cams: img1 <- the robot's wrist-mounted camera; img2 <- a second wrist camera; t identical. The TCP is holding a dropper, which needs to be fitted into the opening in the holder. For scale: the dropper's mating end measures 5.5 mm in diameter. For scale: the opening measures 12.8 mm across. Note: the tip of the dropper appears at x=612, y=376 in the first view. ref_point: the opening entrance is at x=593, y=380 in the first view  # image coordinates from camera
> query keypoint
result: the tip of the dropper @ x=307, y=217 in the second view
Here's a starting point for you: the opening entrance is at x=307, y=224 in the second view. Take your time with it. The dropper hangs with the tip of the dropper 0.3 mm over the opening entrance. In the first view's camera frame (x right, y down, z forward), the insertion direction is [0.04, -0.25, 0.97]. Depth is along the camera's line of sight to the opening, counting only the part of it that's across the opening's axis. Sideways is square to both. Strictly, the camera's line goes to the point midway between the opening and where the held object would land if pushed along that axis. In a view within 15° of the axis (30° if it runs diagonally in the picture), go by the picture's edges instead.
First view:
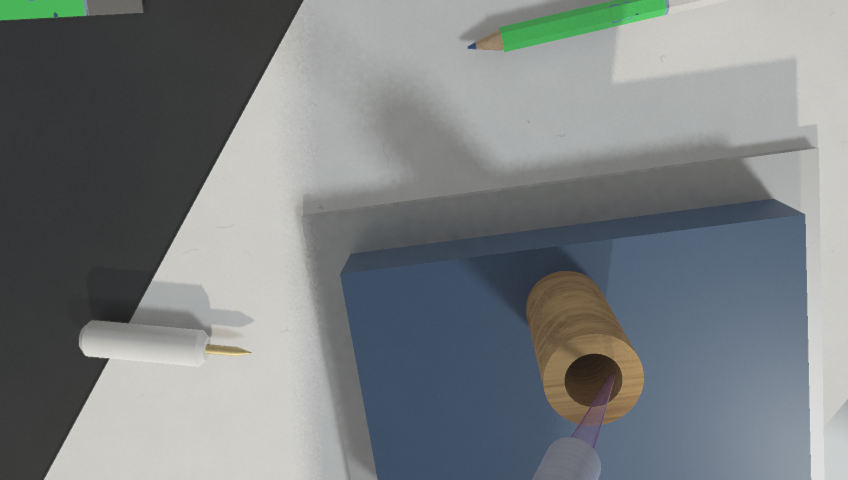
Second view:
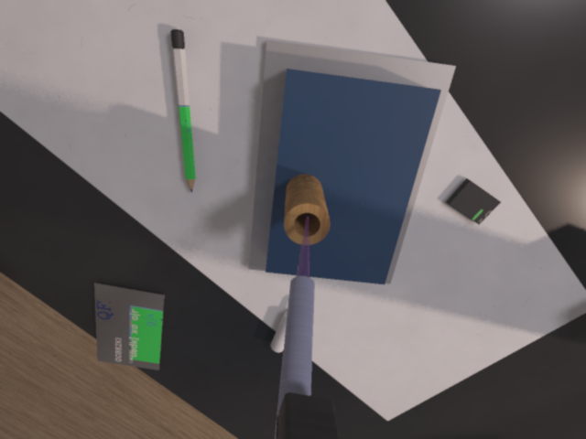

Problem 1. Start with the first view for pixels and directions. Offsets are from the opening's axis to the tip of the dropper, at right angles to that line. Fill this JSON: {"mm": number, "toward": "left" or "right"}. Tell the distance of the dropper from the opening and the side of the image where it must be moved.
{"mm": 4.2, "toward": "left"}

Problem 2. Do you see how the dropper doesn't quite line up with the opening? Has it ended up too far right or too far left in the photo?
It's ended up too far right.

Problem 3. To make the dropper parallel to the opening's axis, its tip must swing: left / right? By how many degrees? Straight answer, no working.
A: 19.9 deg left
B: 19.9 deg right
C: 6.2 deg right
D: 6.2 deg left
A

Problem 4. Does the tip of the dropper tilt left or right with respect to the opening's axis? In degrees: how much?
Right, 19.9 deg

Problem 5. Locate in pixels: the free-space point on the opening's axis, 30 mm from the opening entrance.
x=621, y=451

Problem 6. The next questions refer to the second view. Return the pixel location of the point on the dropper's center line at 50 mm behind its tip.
x=300, y=313

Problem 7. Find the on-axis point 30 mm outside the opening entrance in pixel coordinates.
x=309, y=257

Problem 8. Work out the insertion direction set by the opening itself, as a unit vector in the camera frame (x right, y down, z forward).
[0.00, -0.42, 0.91]

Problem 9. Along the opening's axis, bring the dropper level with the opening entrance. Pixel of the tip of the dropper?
x=307, y=216

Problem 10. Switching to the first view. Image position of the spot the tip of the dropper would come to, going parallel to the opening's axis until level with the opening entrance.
x=612, y=376

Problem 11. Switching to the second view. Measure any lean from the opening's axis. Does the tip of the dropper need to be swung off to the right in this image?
No.

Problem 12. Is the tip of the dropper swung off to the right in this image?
Yes.

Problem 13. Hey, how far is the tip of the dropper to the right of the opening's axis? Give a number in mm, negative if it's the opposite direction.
0.4
